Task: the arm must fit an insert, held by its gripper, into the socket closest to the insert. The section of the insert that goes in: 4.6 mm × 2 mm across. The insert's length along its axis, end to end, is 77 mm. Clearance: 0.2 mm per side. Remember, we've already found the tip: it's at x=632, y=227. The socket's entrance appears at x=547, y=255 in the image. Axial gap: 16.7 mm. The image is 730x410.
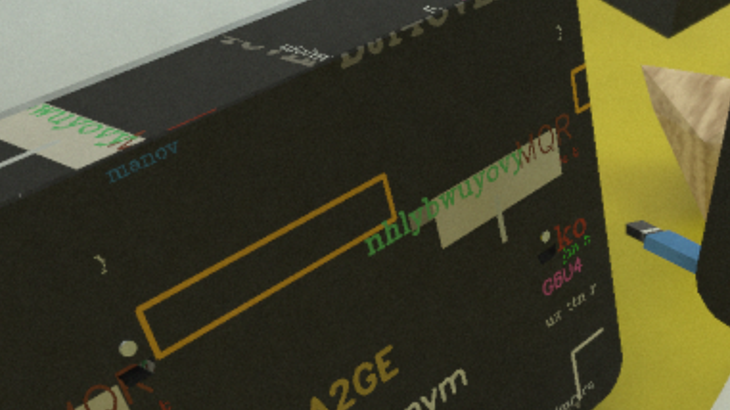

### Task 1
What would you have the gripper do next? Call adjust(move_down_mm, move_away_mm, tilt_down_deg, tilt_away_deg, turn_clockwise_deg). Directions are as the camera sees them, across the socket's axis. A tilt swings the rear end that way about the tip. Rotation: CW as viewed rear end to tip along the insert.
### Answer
adjust(9.2, 1.7, -7, -2, -19)

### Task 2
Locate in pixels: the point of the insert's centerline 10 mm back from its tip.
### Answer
x=678, y=249

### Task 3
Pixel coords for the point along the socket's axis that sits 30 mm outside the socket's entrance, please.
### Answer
x=684, y=302

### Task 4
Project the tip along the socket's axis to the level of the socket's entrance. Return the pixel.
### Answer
x=557, y=203

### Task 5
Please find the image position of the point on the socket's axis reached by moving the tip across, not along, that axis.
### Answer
x=621, y=280

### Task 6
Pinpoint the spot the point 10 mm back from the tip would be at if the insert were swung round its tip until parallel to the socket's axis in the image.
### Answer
x=680, y=242
